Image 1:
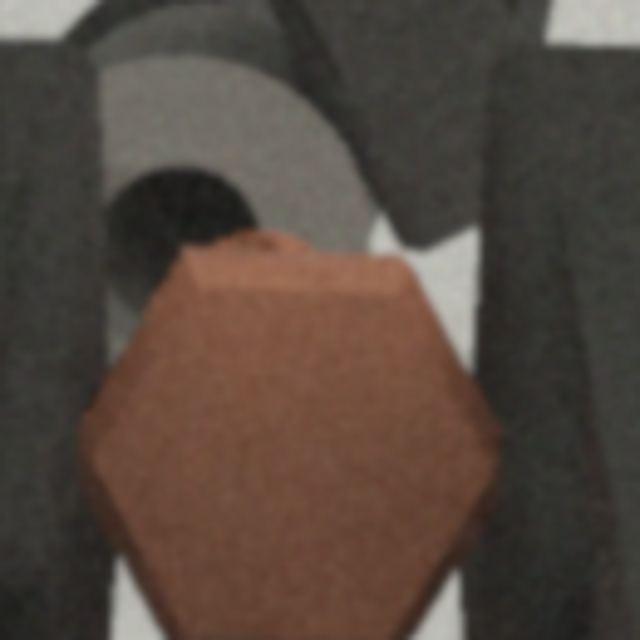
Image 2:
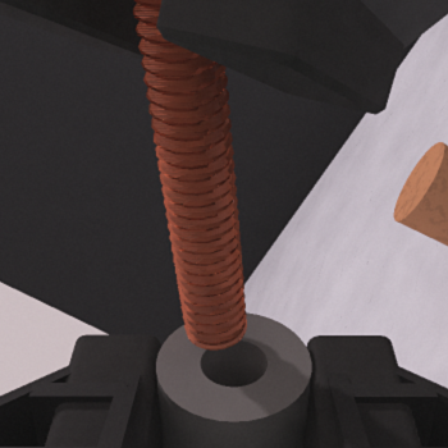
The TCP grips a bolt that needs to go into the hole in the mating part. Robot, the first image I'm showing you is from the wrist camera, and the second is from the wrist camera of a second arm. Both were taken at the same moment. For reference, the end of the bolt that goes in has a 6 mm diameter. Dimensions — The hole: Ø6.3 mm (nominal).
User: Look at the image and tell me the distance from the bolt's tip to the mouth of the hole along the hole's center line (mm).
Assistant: 1 mm
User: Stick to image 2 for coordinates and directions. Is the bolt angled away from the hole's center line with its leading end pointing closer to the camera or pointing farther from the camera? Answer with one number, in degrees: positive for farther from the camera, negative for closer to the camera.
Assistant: 4
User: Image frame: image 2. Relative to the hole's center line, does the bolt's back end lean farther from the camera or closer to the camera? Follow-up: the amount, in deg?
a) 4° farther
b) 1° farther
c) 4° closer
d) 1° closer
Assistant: c
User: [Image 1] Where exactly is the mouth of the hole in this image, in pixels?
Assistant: (180, 246)
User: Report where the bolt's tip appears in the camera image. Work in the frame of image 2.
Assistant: (216, 329)
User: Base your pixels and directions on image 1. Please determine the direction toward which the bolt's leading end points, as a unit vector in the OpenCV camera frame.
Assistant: [-0.01, 0.01, 1.00]
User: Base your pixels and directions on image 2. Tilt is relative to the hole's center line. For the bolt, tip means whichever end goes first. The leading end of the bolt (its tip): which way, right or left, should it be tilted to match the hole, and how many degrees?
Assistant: Left, 4°
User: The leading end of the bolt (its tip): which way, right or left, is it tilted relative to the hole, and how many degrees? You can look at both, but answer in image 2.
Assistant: Right, 4°
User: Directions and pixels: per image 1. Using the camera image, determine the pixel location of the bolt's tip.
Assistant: (259, 308)
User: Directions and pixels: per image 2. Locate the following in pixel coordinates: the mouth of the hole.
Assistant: (233, 362)
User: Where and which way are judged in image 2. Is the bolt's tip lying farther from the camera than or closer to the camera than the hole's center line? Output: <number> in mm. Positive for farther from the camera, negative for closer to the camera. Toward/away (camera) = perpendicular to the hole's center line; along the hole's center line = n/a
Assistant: 3
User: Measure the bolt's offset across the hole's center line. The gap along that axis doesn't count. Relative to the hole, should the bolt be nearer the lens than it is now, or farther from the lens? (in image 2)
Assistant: Nearer
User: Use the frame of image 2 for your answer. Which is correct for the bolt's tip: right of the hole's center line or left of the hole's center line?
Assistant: Left
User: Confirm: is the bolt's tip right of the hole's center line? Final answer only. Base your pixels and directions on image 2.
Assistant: No
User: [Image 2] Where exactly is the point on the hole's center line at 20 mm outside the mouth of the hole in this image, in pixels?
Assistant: (234, 173)
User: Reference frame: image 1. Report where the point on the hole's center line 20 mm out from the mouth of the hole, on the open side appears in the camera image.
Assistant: (154, 350)
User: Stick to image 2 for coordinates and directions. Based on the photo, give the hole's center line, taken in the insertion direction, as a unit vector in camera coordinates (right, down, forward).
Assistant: [-0.01, 0.75, 0.66]
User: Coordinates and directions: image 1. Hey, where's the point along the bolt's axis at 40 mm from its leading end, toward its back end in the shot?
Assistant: (292, 463)
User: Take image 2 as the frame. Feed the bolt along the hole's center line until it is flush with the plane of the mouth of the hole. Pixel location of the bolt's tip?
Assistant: (216, 338)
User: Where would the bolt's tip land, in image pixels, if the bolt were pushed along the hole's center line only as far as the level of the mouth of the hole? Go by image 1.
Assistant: (260, 302)
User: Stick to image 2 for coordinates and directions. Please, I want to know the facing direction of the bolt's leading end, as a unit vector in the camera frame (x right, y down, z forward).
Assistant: [0.06, 0.70, 0.71]
